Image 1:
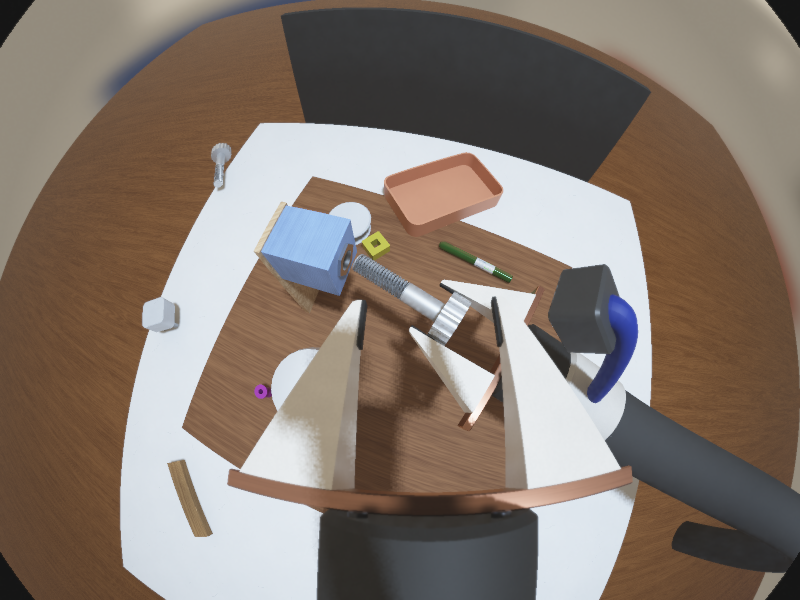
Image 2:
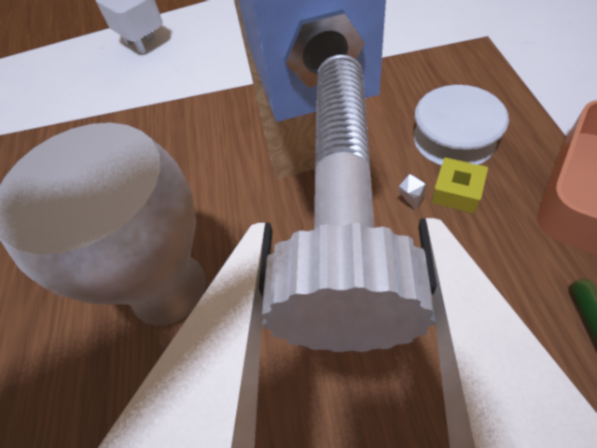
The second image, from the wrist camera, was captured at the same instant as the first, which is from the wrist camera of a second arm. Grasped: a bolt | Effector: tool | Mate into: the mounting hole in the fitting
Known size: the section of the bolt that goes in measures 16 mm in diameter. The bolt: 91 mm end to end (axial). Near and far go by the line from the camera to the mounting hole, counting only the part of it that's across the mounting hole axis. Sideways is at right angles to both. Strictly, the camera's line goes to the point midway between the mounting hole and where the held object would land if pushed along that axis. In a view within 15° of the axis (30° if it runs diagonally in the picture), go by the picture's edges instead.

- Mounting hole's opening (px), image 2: [325, 53]

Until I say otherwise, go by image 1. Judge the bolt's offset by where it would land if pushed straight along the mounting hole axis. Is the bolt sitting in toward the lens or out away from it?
out

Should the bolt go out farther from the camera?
No

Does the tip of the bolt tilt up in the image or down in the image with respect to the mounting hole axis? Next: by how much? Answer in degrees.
Up, 15°

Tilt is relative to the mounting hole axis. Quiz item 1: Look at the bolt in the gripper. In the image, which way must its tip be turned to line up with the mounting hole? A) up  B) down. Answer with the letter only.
B
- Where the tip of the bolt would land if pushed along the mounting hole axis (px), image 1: [348, 259]
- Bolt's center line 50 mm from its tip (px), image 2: [342, 185]
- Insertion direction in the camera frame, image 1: [-0.96, -0.28, 0.07]
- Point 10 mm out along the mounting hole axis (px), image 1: [359, 263]
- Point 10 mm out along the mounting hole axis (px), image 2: [334, 70]
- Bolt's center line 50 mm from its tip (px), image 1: [411, 295]
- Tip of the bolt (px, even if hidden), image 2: [339, 73]
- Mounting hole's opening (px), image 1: [347, 260]
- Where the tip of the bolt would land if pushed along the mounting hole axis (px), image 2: [333, 61]
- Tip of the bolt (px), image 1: [357, 262]

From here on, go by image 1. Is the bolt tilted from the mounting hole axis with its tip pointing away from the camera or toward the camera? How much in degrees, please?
Away, 8°

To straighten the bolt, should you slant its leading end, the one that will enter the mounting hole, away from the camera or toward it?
toward
